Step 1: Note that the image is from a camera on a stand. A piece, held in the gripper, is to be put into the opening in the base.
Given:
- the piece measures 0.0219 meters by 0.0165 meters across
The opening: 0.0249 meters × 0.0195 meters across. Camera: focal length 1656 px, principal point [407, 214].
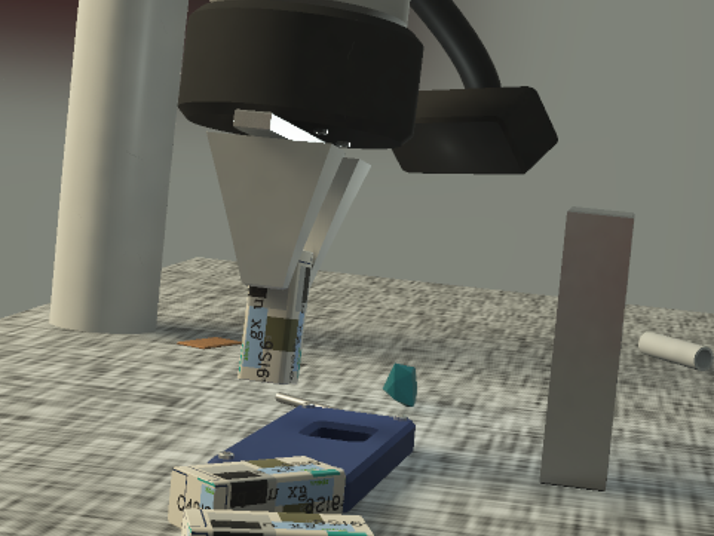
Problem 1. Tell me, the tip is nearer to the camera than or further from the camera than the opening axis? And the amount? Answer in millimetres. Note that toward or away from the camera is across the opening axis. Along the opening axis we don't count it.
Hard to tell from this view: somewhere between 1.0 mm nearer and 10.0 mm further. I'd look again from closer, or from another side.
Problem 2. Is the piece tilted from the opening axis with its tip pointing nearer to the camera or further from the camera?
nearer
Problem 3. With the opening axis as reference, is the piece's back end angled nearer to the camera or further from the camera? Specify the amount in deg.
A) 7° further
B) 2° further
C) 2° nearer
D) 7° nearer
A
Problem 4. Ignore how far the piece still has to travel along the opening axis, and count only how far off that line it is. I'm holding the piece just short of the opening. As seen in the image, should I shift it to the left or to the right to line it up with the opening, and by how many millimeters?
To the right, 25.9 mm
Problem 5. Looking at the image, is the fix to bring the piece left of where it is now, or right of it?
The fix is to bring it right.
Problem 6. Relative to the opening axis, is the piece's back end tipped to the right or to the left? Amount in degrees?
right, 2°
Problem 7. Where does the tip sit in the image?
[268, 381]
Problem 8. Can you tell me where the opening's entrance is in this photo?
[338, 431]
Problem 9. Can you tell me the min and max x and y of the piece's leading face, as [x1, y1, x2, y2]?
[236, 378, 298, 384]
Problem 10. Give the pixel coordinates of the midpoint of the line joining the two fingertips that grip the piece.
[275, 289]
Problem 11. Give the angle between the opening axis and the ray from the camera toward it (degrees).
79°
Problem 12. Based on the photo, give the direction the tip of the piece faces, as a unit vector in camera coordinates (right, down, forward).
[-0.12, 0.99, -0.06]
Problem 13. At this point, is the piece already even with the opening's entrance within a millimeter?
no
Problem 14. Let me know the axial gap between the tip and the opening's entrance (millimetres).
13.9 mm
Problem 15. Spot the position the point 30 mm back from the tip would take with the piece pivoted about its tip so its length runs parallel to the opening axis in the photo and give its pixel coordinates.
[275, 295]
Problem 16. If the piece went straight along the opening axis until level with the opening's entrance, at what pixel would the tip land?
[264, 420]
